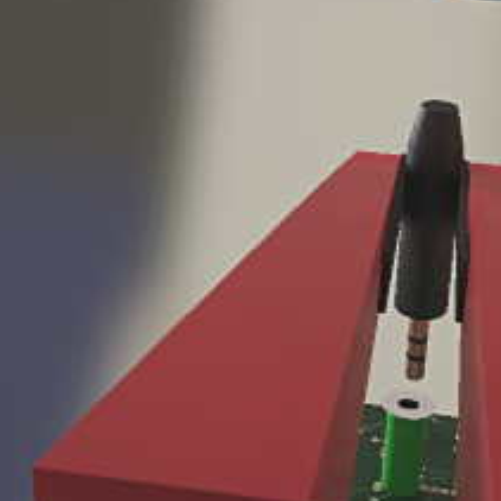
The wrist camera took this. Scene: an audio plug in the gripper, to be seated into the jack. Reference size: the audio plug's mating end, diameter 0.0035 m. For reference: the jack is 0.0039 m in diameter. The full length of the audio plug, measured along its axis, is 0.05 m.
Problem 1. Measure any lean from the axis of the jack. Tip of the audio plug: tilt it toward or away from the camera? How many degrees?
Toward, 9°
